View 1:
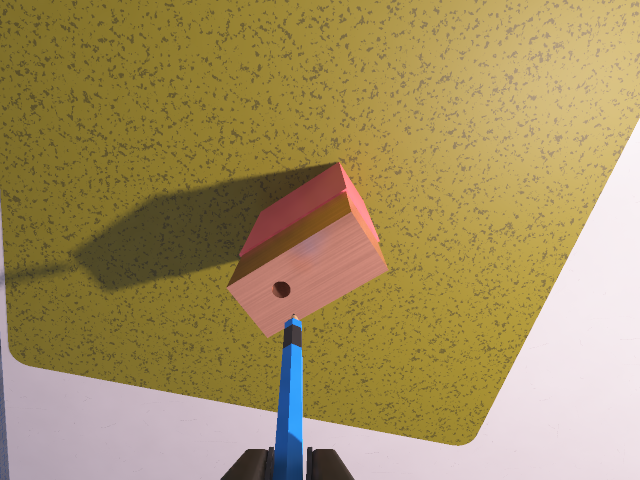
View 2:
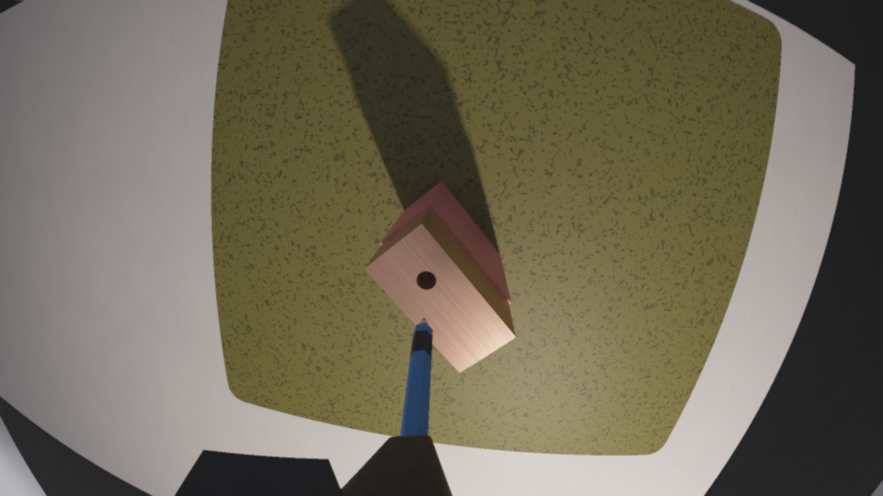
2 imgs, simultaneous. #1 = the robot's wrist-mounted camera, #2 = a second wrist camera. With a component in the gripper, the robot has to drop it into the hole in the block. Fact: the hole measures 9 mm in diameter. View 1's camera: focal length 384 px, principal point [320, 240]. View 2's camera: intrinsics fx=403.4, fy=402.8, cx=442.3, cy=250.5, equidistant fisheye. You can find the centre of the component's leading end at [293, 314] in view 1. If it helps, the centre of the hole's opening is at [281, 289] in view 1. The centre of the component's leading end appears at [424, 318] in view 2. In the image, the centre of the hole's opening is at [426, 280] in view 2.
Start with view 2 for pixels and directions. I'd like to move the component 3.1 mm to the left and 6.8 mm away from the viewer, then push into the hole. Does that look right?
No. That move goes the wrong way. Tilt the component's tail end 4 degrees to the left, pivoting on its leading end. Shift the component 3.1 mm to the left and 6.8 mm toward the viewer. Then push it straight in.
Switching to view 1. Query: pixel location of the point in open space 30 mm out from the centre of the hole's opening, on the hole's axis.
[274, 325]
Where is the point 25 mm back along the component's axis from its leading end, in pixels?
[292, 348]
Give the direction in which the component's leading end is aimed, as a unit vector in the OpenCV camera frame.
[-0.05, -0.30, 0.95]
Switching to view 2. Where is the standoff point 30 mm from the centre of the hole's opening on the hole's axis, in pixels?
[418, 309]
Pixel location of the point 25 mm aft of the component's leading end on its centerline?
[421, 354]
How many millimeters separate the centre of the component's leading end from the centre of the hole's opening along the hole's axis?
22.9 mm
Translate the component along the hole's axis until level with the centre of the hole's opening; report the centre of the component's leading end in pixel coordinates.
[429, 295]
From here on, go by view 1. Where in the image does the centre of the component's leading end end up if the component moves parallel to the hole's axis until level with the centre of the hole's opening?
[296, 288]
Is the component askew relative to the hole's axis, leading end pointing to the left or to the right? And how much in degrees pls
2 degrees left
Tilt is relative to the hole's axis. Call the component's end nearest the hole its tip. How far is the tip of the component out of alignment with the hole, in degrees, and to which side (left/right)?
2 degrees, left
